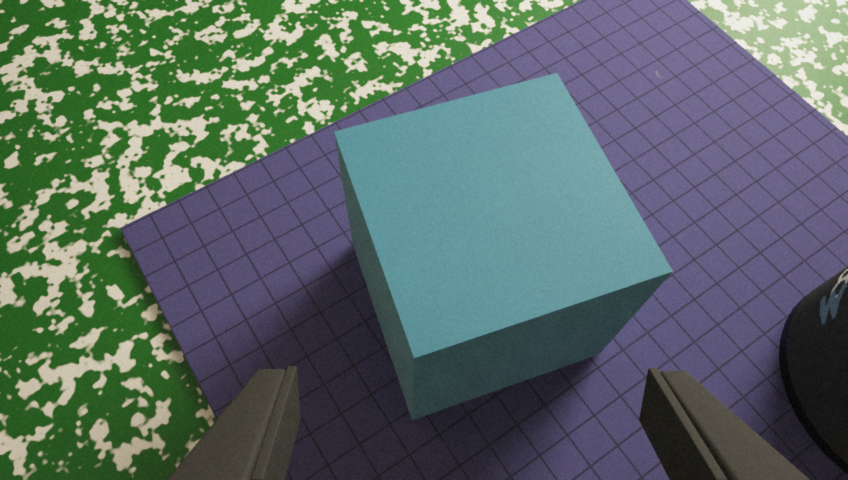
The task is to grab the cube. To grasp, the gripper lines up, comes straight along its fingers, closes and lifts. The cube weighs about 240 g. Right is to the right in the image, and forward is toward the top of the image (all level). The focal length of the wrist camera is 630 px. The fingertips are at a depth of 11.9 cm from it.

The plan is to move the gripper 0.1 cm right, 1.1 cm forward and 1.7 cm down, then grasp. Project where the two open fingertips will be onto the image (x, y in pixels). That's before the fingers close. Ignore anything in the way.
(318, 361) and (613, 362)

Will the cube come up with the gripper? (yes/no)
no
